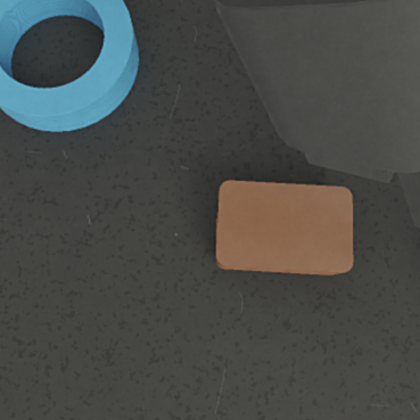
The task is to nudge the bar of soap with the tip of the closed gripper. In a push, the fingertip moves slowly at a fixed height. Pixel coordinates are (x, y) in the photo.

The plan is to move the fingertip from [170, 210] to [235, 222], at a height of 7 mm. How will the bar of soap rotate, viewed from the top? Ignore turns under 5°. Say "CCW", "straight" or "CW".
straight
